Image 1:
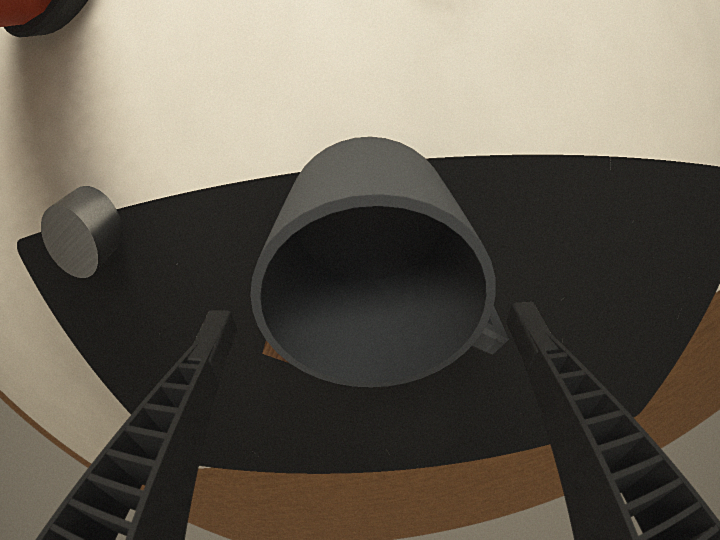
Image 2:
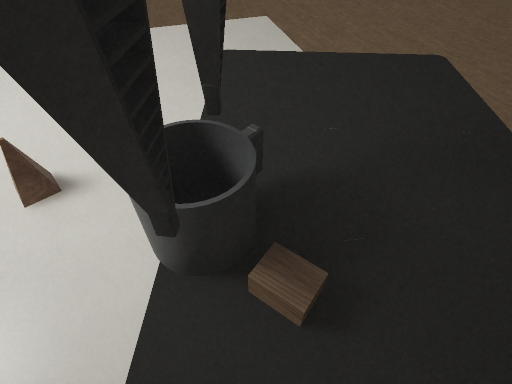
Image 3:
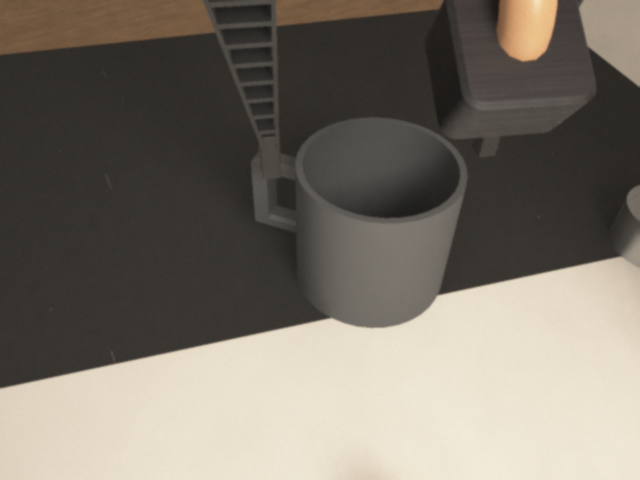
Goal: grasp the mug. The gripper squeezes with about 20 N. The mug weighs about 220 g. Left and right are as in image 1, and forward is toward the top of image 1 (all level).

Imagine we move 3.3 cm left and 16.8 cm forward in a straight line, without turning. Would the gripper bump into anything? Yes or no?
No
